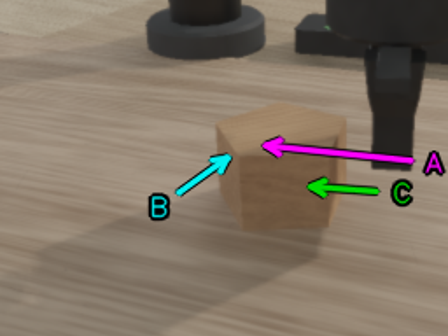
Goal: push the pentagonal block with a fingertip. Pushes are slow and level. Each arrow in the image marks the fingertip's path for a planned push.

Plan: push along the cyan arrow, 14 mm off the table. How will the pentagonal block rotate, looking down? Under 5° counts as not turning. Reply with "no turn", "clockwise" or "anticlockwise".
clockwise
